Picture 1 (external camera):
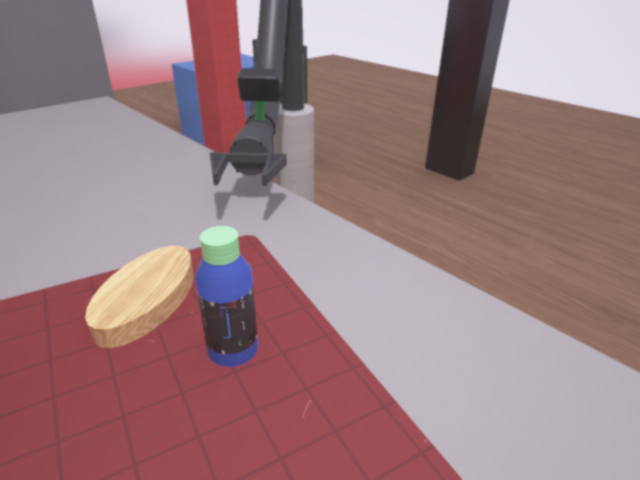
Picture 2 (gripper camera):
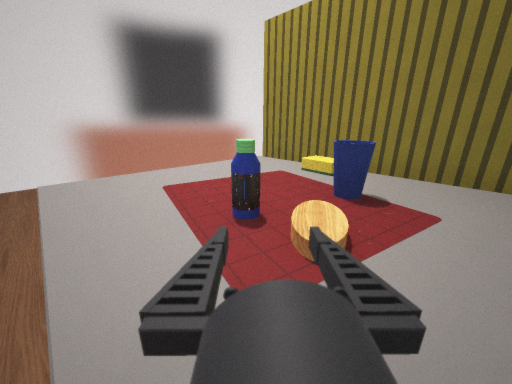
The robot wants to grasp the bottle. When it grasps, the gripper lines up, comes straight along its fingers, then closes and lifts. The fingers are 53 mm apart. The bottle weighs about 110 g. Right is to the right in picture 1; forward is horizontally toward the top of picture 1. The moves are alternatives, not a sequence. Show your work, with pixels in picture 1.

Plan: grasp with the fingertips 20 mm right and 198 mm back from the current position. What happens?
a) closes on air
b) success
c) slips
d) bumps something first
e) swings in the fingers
Open fingertips: (195, 280) and (259, 281)
Their height above the table: 72 mm
Way in: clear.
The fingers overlap it by 18 mm from their tips.
Width at the pads: 43 mm
Once gripped, the pads press on it about 15° from head-on.
Weight: about 110 g
Center of mass: (227, 303)
The pads can hold that.
Answer: b

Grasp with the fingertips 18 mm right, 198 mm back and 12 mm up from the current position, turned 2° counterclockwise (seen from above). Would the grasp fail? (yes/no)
Open fingertips: (191, 269) and (257, 268)
Their height above the table: 84 mm
Way in: clear.
The fingers overlap it by 18 mm from their tips.
Width at the pads: 43 mm
Once gripped, the pads press on it about 15° from head-on.
Weight: about 110 g
Center of mass: (227, 303)
The pads can hold that.
Answer: no

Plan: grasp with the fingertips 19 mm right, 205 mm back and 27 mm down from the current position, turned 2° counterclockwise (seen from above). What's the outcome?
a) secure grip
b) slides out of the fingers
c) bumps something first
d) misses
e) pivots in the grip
Open fingertips: (196, 312) and (259, 311)
Their height above the table: 44 mm
Way in: clear.
The fingers overlap it by 25 mm from their tips.
Width at the pads: 44 mm
Once gripped, the pads press on it head-on.
Weight: about 110 g
Center of mass: (227, 303)
The pads can hold that.
Answer: a
